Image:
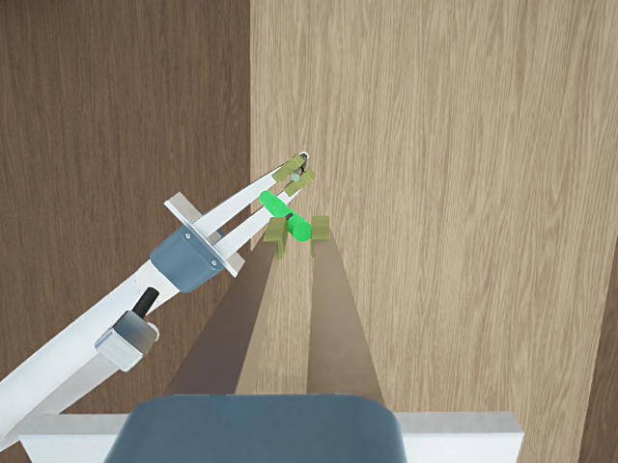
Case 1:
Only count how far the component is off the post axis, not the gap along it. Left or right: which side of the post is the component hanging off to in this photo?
left
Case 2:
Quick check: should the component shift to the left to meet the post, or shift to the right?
It should shift to the right.
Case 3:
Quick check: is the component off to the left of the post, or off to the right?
It's off to the left.
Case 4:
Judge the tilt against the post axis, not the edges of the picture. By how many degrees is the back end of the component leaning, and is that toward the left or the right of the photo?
19°, toward the right.
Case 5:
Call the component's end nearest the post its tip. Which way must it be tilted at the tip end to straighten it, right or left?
right
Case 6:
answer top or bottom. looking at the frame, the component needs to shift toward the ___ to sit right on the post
top
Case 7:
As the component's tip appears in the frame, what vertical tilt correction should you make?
Tip tilted up
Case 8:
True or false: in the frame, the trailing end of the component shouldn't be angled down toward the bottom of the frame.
False
